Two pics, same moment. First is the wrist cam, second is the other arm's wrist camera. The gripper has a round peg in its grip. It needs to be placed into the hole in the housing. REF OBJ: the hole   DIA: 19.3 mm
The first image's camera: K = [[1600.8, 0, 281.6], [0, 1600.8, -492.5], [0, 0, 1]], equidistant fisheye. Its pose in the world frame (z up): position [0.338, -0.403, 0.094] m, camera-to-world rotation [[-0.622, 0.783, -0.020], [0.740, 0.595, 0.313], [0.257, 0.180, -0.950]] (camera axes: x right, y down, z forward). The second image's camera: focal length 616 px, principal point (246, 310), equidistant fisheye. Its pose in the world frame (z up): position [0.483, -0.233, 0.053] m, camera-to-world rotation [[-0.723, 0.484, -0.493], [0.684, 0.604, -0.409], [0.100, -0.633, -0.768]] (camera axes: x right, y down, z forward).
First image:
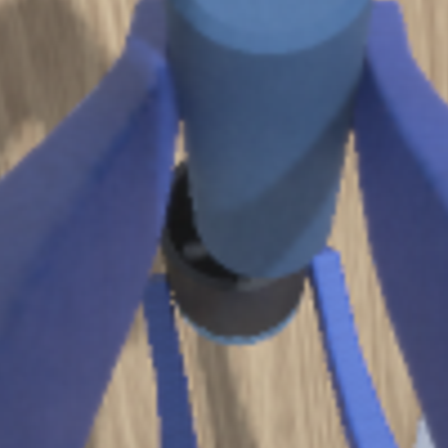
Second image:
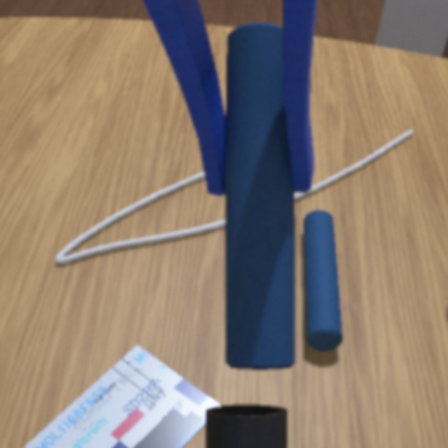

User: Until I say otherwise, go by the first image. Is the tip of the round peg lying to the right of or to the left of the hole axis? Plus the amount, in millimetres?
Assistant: right, 4.2 mm
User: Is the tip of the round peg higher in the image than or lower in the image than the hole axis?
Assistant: lower
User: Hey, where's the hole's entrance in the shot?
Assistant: (234, 216)
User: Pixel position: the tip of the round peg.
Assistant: (264, 214)
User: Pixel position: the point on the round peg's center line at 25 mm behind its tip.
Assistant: (265, 165)
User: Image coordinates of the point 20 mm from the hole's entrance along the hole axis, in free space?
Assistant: (232, 179)
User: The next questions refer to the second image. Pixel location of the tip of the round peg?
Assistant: (260, 367)
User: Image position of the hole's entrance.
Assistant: (246, 410)
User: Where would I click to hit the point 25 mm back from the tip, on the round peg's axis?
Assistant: (260, 271)
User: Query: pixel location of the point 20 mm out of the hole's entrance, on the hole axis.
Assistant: (246, 335)
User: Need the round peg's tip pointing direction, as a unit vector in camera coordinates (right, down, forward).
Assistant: [0.00, 1.00, -0.01]
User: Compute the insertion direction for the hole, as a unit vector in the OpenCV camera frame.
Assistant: [0.00, 1.00, -0.01]
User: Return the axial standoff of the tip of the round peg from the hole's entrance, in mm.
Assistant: 11.7 mm
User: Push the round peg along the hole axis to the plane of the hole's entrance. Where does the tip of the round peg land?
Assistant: (260, 411)
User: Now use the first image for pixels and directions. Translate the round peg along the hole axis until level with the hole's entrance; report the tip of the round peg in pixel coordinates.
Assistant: (264, 234)
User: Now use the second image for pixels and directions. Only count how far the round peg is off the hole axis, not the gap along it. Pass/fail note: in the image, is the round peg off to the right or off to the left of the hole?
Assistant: Off to the right
